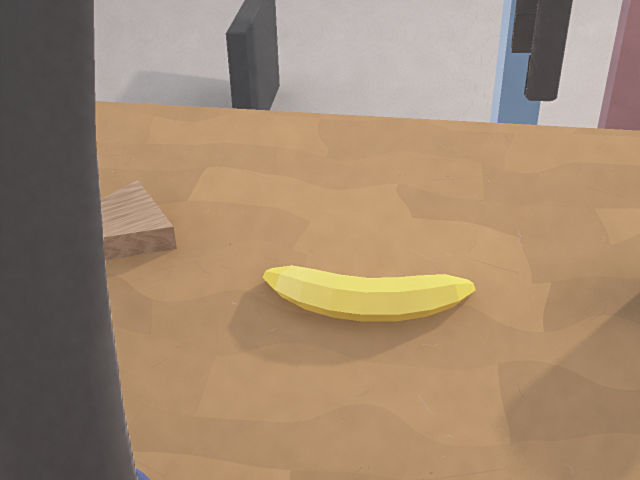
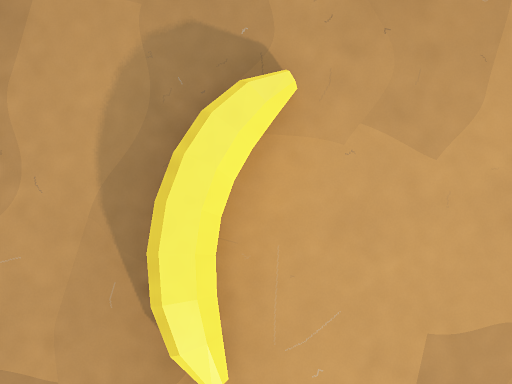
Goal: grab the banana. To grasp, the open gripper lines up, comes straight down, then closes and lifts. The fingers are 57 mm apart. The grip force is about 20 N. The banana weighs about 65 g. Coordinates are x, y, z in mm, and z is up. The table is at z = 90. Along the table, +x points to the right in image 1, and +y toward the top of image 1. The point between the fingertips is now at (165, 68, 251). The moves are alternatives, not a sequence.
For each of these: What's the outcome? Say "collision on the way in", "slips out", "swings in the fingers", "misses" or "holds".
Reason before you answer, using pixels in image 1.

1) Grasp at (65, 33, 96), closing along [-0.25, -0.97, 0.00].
Open fingertips: (356, 334) and (373, 280)
Their height above the table: 6 mm
Way in: clear.
The fingers overlap it by 20 mm from their tips.
Width at the pads: 32 mm
Once gripped, the pads press on it about 5° from head-on.
Weight: about 65 g
Center of mass: (365, 294), 7 mm horizontally from the middle of where it's gripped
The pads can hold that.
Answer: holds

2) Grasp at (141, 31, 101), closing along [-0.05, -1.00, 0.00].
Open fingertips: (483, 330) and (475, 275)
Their height above the table: 11 mm
Way in: clear.
The fingers overlap it by 4 mm from their tips.
They meet a corner or a slope.
That's too steep for friction to hold.
Answer: slips out

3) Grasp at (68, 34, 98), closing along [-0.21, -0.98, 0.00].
Open fingertips: (362, 331) and (376, 277)
Their height above the table: 8 mm
Way in: clear.
The fingers overlap it by 18 mm from their tips.
Width at the pads: 31 mm
Once gripped, the pads press on it about 5° from head-on.
Weight: about 65 g
Center of mass: (365, 294), 7 mm horizontally from the middle of where it's gripped
The pads can hold that.
Answer: holds

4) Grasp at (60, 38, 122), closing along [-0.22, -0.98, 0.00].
Open fingertips: (349, 300) and (365, 247)
Their height above the table: 32 mm
Way in: clear.
Between the pads: nothing. They close 6 mm short of it.
Answer: misses

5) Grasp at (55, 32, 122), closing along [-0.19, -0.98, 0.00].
Open fingertips: (343, 306) and (357, 252)
Their height above the table: 32 mm
Way in: clear.
Between the pads: nothing. They close 6 mm short of it.
Answer: misses
